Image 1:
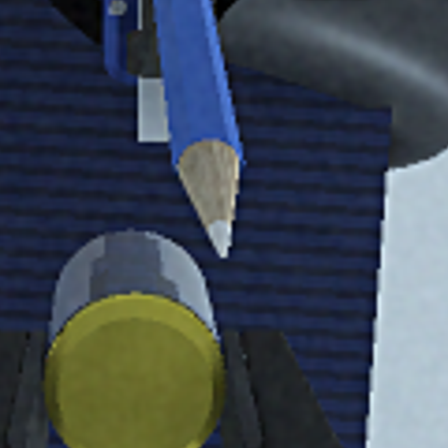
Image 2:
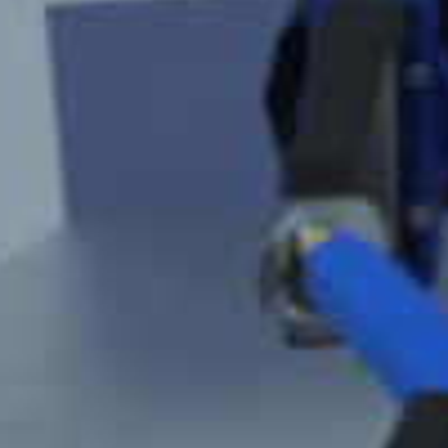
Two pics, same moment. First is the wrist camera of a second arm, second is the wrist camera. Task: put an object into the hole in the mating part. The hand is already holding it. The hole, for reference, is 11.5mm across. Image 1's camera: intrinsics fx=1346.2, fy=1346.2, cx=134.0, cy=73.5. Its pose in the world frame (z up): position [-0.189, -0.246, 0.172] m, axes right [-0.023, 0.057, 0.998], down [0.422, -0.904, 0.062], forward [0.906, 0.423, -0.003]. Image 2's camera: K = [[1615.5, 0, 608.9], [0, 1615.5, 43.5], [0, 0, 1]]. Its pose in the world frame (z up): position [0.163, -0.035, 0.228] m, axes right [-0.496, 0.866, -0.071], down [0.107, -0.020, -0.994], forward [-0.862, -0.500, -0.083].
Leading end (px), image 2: (304, 230)
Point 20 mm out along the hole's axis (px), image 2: (301, 318)
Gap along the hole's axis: 19.3 mm
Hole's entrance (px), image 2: (317, 282)
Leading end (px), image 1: (223, 254)
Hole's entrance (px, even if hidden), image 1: (131, 305)
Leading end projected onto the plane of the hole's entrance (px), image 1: (236, 299)
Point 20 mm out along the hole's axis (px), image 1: (128, 258)
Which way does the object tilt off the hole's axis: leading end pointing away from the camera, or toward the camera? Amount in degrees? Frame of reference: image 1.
Away, 18.7°
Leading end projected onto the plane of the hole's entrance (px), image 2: (319, 202)
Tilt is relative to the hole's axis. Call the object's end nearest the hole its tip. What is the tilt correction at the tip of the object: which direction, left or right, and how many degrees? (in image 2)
Right, 18.8°
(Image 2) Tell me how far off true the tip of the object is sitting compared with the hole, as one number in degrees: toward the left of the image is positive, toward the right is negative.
18.8°
